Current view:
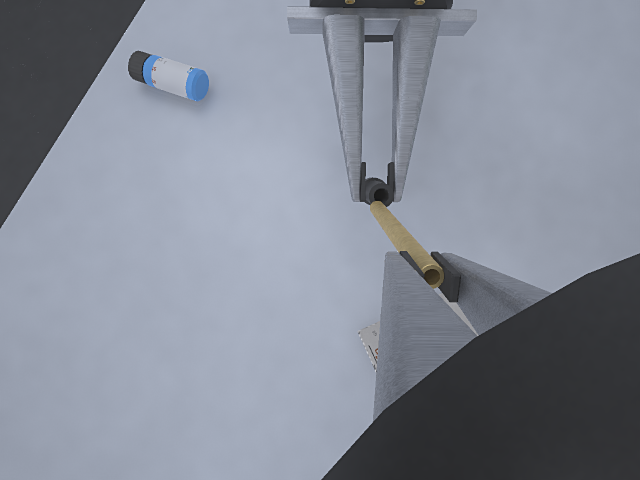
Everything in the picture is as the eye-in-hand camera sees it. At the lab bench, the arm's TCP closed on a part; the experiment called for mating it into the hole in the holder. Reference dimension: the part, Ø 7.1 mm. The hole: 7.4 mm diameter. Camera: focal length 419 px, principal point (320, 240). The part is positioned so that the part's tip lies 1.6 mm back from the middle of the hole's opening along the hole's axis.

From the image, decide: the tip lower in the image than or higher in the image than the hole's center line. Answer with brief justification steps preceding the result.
Tip at (376, 207), hole at (381, 195)
Gap along the axis ≈ 1.6 mm
Pushed straight in, it lands at (376, 207)
Its miss has a component of 11.6 px toward the bottom of the picture
Scale that way ≈ 2.0 px/mm
Offset = 11.6 / 2.0 = 5.8 mm
Answer: Lower
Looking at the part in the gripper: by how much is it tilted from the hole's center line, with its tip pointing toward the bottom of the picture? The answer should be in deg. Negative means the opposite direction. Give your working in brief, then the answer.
Tip at (376, 207)
50 mm back along its center line: (396, 232)
If it were straight, that would be at (396, 223)
The difference has a component of 9.2 px toward the bottom of the picture
At about 2.59 px/mm, that's 9.2 / 2.59 = 3.6 mm
Its tail end leans asin(3.6 / 50) = 4° that way, so its tip points toward the top of the picture
Answer: -4
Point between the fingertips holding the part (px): (417, 263)
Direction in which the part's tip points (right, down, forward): [-0.02, -0.26, 0.97]
